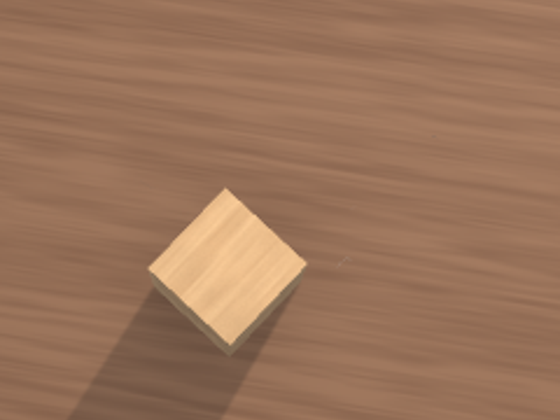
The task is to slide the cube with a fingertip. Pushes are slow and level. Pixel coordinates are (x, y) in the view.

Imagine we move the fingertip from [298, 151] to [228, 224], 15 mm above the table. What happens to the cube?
It slides, and turns counterclockwise by about 30° (seen from above).
